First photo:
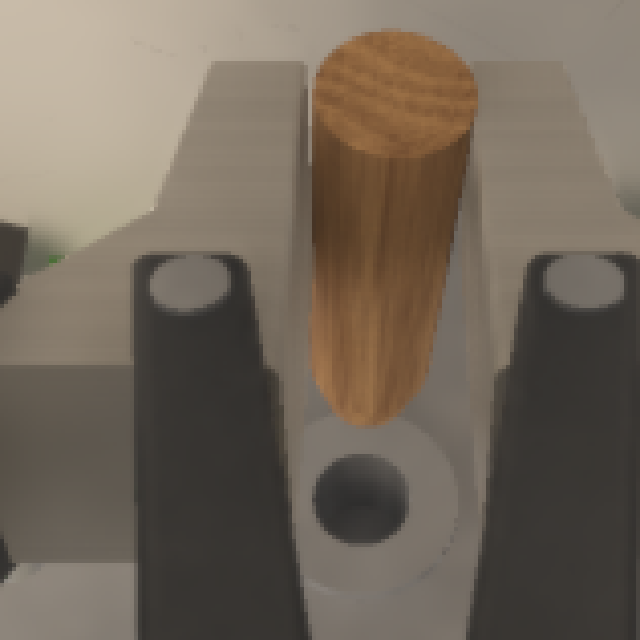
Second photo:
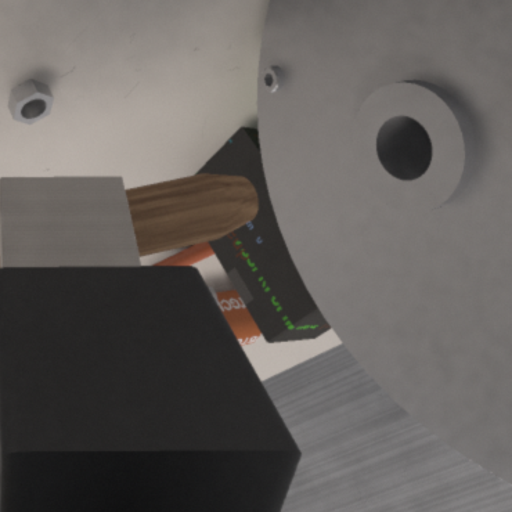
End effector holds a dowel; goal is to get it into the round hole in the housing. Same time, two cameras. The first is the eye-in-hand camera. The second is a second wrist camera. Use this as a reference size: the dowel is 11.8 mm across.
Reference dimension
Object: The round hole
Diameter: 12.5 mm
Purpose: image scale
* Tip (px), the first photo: (366, 391)
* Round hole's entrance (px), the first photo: (361, 498)
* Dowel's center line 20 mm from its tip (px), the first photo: (376, 289)
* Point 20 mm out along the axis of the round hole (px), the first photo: (363, 431)
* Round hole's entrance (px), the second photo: (402, 148)
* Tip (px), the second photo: (243, 198)
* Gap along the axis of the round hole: 35.6 mm
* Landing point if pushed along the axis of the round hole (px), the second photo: (413, 158)
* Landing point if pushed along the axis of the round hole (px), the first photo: (363, 519)

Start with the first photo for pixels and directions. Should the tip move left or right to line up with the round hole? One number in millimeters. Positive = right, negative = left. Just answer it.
-0.3

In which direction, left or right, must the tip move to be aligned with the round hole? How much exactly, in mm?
Left, 0.3 mm

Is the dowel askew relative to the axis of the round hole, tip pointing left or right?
Left

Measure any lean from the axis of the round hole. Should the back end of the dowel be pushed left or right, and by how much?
Left, 2°

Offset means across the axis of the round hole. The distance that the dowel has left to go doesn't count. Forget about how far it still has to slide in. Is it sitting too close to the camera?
Yes

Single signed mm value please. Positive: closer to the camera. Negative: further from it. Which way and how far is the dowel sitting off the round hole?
2.8
